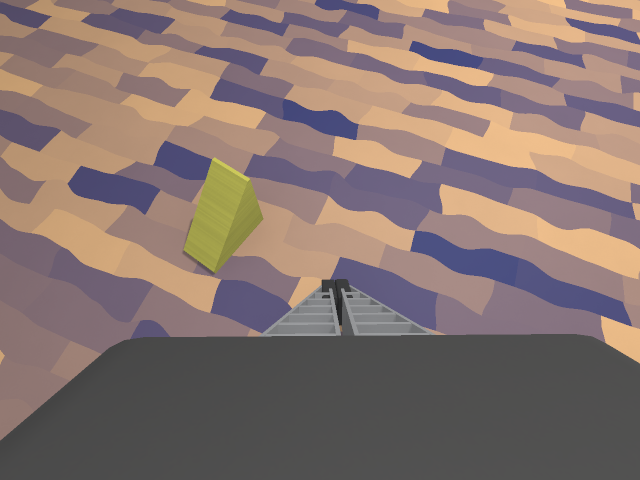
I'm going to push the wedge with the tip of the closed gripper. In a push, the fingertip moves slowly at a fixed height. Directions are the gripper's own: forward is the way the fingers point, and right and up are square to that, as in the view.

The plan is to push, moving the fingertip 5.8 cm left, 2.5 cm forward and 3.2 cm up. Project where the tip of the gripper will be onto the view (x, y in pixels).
(237, 226)

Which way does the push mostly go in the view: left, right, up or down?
left

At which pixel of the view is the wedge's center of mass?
(226, 215)

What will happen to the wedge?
It slides along with almost no turn.

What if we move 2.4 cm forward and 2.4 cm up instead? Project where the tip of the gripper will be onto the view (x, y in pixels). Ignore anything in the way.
(332, 240)
